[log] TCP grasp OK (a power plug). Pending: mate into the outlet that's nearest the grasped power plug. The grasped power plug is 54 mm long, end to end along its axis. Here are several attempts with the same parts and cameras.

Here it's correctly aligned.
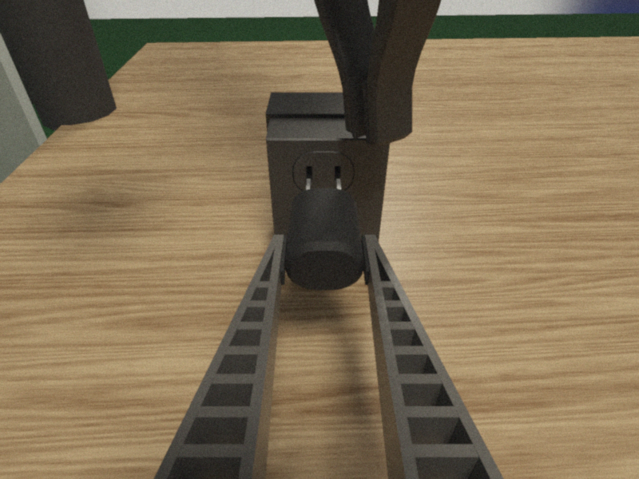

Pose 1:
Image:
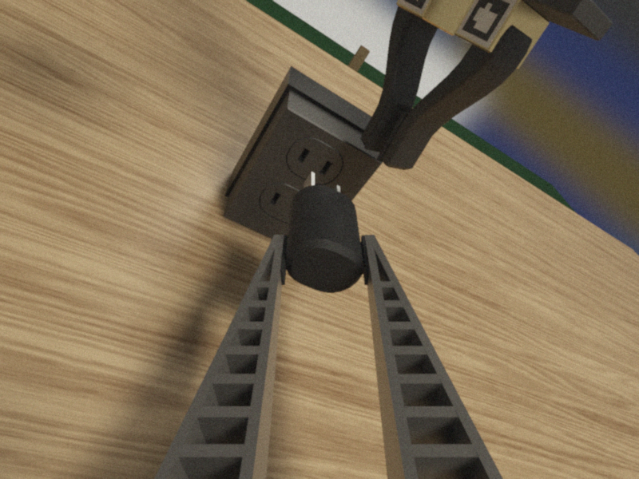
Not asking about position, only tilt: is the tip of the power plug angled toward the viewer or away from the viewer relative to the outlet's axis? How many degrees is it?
toward, 0.3°
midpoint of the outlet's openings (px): (314, 162)

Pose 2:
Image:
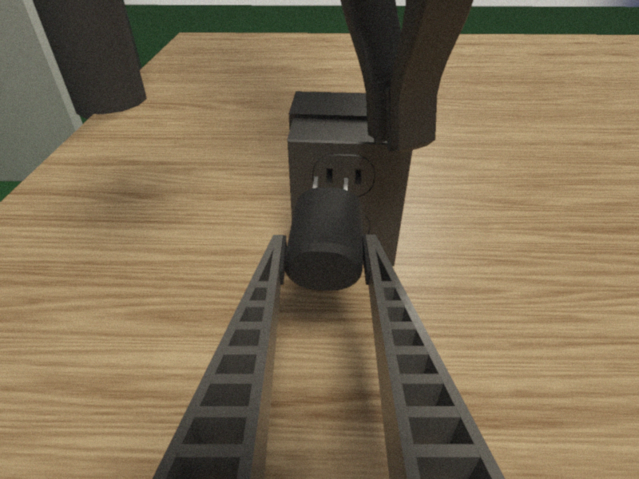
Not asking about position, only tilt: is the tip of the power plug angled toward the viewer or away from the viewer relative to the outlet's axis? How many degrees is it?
0.0°
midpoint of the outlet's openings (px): (343, 176)

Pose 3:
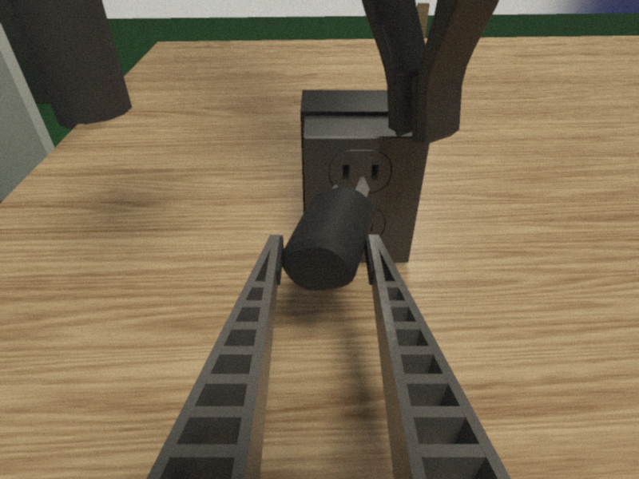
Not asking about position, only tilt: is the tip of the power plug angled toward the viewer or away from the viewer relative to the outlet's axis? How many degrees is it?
away, 2.9°
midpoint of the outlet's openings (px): (360, 172)

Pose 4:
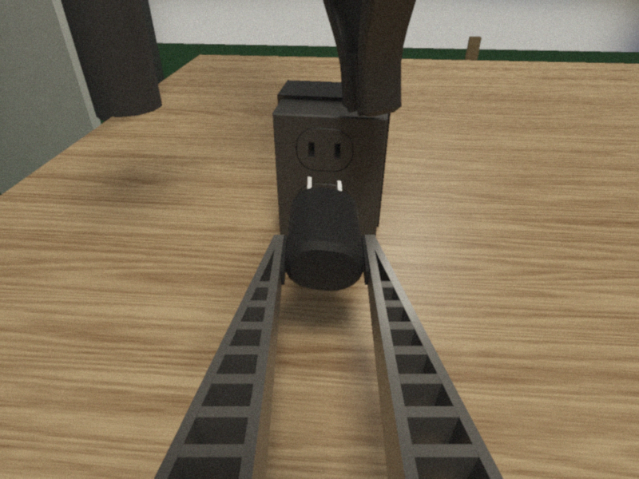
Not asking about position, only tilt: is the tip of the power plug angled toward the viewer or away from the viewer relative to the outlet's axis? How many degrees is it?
toward, 1.8°
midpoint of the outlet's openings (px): (324, 150)

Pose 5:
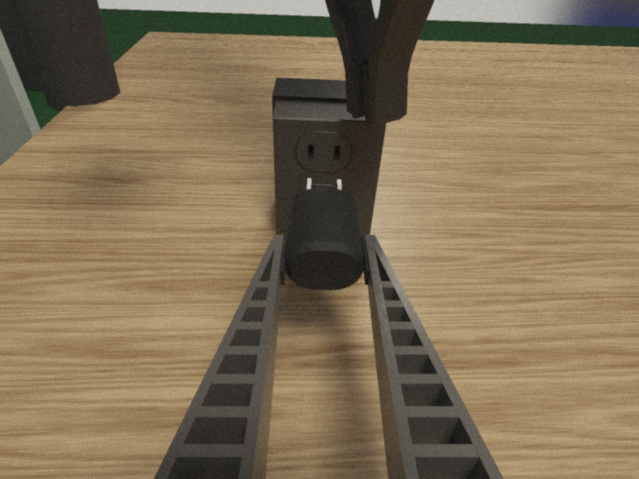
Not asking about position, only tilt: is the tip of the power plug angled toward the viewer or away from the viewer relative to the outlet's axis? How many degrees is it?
away, 0.1°
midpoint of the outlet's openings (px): (323, 152)

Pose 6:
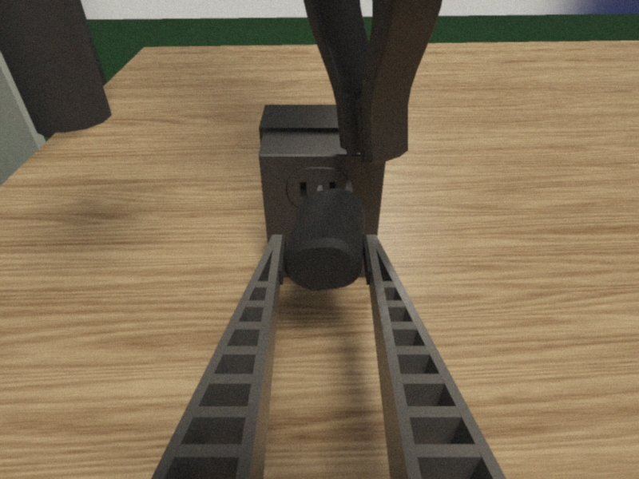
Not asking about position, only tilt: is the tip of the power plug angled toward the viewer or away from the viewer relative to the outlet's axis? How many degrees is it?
away, 2.9°
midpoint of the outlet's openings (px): (317, 189)
